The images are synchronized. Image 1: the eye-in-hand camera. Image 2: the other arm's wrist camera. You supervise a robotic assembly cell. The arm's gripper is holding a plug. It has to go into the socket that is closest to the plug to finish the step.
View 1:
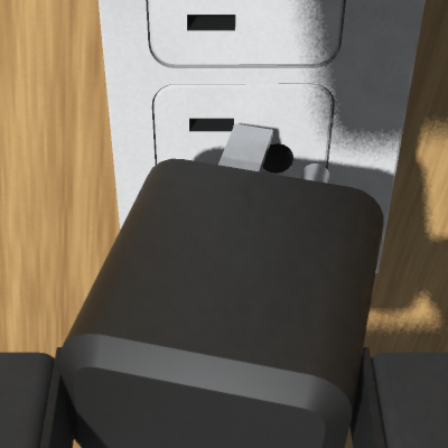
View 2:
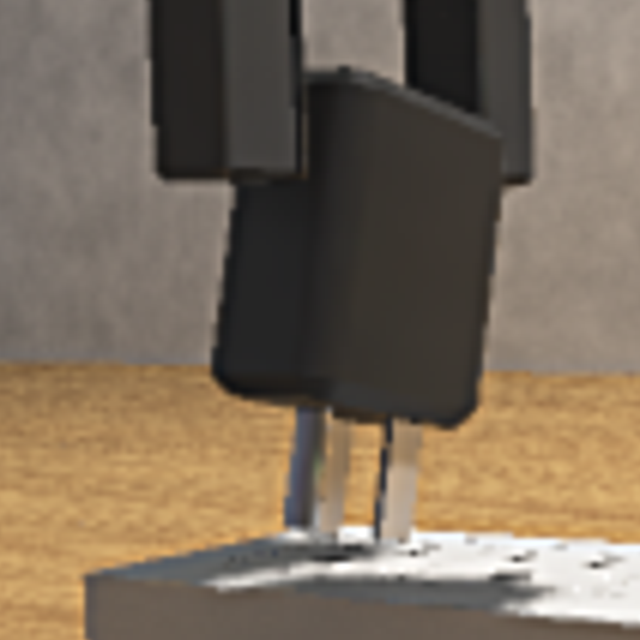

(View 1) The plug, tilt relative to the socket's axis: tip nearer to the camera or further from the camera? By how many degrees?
2 degrees further
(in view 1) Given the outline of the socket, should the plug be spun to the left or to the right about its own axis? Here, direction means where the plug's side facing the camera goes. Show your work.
Across its tip, its midline runs from (233, 160) to (329, 177)
Matched to the socket, that would run from (233, 162) to (330, 175)
So it's rolled about 3° to the right
Final answer: left
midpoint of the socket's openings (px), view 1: (241, 158)
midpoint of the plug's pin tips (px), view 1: (281, 168)
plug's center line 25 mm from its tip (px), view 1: (252, 259)
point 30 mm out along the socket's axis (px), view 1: (246, 272)
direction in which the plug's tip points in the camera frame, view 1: [0.22, -0.71, 0.67]
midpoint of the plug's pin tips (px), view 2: (329, 535)
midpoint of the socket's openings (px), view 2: (360, 554)
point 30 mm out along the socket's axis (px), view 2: (351, 338)
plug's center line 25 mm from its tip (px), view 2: (352, 354)
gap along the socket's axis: 3.6 mm
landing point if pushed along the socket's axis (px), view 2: (331, 561)
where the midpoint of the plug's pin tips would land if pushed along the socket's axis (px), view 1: (280, 157)
